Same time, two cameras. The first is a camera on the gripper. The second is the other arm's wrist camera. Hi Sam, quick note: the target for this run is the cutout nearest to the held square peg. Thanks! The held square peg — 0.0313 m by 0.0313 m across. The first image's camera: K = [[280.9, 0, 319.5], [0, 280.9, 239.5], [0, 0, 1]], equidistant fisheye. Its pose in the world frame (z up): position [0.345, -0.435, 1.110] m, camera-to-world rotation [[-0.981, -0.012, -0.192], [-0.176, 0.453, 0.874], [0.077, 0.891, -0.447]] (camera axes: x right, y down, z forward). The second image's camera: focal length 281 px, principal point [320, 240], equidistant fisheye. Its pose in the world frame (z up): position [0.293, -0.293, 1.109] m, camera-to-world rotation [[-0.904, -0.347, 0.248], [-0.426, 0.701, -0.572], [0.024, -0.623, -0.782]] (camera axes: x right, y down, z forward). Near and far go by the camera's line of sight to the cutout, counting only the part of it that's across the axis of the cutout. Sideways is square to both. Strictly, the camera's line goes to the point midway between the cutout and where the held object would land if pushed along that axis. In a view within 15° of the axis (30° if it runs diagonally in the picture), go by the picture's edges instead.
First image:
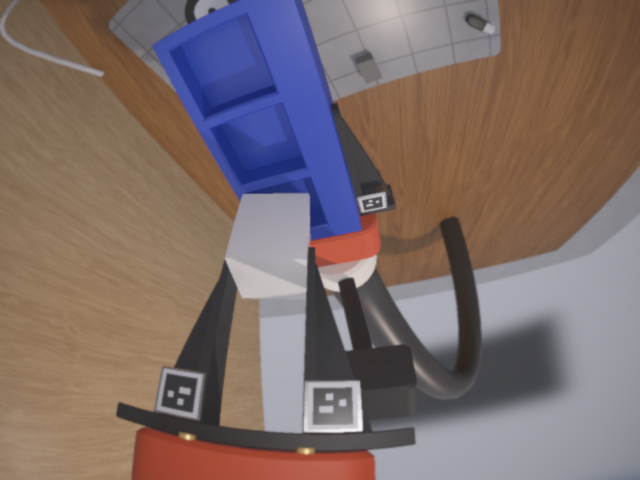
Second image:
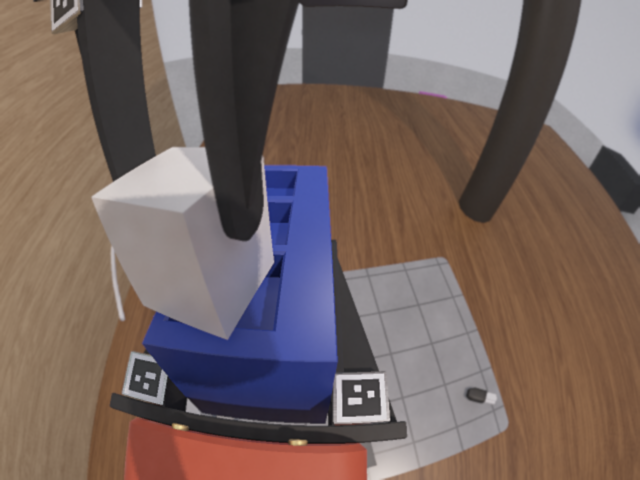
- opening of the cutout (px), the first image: [288, 210]
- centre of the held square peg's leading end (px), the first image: [278, 217]
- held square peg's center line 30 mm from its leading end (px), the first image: [271, 266]
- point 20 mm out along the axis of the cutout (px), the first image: [285, 241]
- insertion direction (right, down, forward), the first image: [-0.02, -0.76, 0.65]
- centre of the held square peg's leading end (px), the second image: [208, 284]
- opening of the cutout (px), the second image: [228, 283]
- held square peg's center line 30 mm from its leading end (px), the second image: [182, 197]
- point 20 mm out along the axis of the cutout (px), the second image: [216, 230]
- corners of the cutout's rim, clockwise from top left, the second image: [198, 249], [283, 252], [272, 328], [166, 318]
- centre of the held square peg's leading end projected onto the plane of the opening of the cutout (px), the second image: [209, 287]
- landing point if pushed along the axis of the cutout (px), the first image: [278, 215]
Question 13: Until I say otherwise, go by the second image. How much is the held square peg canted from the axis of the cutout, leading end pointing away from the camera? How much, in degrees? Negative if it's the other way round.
-1
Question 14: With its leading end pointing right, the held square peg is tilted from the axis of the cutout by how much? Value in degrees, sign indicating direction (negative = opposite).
1
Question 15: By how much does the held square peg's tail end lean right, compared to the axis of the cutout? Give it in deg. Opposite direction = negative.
-1
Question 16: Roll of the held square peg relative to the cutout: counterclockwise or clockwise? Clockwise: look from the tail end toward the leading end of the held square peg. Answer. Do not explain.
clockwise
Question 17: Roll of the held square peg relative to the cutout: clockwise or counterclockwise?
clockwise
